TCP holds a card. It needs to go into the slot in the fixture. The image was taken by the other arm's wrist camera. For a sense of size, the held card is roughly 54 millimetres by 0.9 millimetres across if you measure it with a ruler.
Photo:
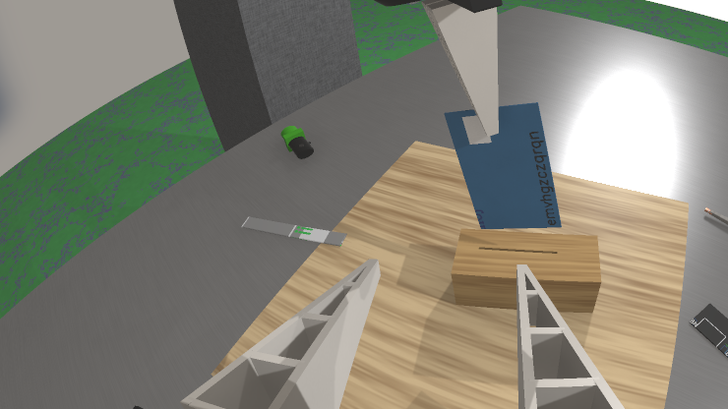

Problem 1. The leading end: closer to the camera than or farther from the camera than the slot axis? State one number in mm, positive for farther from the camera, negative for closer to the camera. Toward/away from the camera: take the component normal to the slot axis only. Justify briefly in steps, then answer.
Leading end at (520, 228), slot at (517, 250)
Gap along the axis ≈ 27.4 mm
Pushed straight in, it lands at (519, 255)
Its miss has a component of 5.0 px closer to the camera
Scale that way ≈ 1.09 px/mm
Offset = 5.0 / 1.09 = 4.6 mm
Answer: -4.6

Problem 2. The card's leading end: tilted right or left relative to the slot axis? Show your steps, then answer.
Leading end at (520, 228)
50 mm back along its center line: (503, 163)
If it were straight, that would be at (521, 167)
The difference has a component of 18.5 px left
At about 1.74 px/mm, that's 18.5 / 1.74 = 10.6 mm
Its rear end leans asin(10.6 / 50) = 12° that way, so its leading end points right
Answer: right

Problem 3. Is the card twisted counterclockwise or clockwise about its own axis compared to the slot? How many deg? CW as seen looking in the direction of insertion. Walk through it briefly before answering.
Across its leading end, its midline runs from (483, 228) to (559, 227)
Matched to the slot, that would run from (482, 232) to (559, 223)
So it's rolled about 7° clockwise
Answer: 7 deg clockwise

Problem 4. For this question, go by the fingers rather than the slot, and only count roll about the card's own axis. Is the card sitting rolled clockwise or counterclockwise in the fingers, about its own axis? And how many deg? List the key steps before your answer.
Across its leading end, its midline runs from (483, 228) to (559, 227)
Square in the fingers, that would run from (483, 242) to (556, 214)
So it's rolled about 30° clockwise
Answer: 30 deg clockwise

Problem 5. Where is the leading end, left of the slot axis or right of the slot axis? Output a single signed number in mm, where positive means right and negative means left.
+1.3

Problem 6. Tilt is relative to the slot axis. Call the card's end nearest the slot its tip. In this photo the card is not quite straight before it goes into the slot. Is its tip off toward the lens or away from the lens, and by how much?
Toward the lens, 6°

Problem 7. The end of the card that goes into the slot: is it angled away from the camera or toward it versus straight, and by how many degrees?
Toward the camera, 6°
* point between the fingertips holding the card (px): (490, 131)
